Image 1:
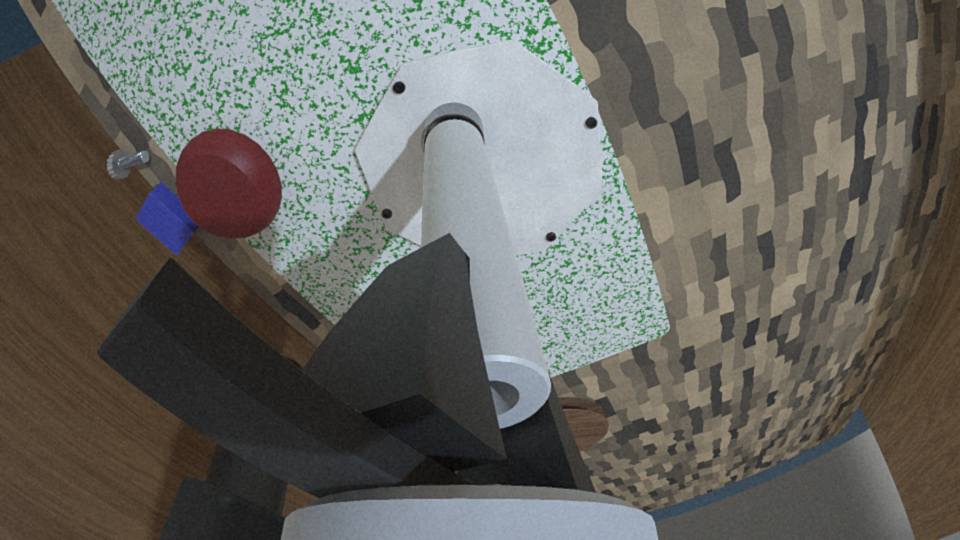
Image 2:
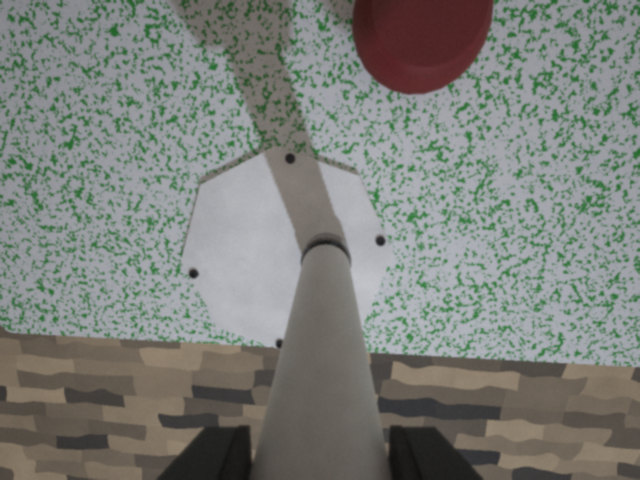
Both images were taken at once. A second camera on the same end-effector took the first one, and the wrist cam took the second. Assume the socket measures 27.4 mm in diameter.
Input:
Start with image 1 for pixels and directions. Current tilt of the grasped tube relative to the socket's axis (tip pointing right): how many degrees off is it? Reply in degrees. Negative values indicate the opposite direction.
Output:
-4
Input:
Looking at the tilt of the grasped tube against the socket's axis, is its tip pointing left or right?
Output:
left
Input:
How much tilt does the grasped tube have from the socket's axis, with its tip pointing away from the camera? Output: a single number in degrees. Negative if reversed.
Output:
3
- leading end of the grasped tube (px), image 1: (454, 147)
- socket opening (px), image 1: (452, 143)
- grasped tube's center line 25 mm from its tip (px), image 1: (456, 169)
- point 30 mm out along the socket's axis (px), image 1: (451, 171)
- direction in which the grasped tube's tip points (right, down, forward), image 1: [-0.10, -0.62, 0.78]
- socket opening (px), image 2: (326, 262)
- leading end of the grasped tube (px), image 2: (325, 267)
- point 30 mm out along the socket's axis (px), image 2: (325, 280)
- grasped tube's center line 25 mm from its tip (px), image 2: (325, 287)
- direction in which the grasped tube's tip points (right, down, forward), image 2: [0.03, -0.28, 0.96]
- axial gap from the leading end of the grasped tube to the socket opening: 5.8 mm
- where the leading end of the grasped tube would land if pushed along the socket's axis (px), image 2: (325, 264)
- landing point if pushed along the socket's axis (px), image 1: (454, 142)
